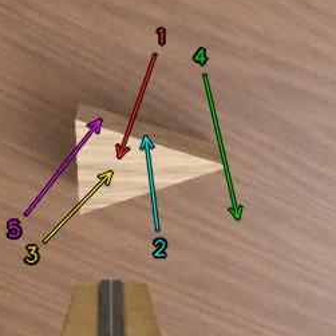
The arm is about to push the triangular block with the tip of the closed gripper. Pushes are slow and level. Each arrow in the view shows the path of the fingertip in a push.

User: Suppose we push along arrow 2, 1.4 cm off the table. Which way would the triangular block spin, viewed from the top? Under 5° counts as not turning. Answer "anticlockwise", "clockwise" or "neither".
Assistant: anticlockwise
